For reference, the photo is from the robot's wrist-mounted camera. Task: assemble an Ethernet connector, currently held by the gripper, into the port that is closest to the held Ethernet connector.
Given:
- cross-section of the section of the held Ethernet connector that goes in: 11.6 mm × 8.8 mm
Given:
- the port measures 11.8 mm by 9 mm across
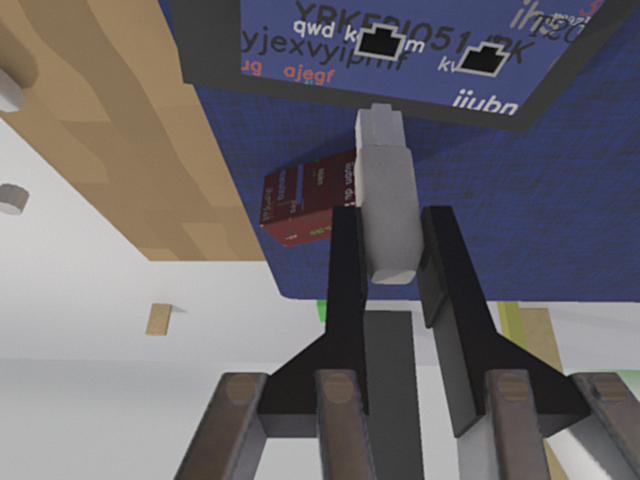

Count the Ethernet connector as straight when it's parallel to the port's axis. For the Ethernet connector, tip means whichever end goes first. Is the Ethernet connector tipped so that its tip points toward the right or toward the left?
Its tip points toward the left.

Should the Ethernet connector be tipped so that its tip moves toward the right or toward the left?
Its tip should move toward the right.

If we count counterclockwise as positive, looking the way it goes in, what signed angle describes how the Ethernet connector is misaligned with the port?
5°

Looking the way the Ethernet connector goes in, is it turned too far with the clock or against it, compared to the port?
Against it

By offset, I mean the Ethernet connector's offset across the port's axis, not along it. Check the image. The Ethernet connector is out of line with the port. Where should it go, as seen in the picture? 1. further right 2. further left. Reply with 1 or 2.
1

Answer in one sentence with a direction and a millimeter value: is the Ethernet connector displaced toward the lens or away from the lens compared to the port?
It is displaced 2.6 mm away from the lens.

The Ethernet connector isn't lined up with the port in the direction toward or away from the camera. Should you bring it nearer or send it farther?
Nearer
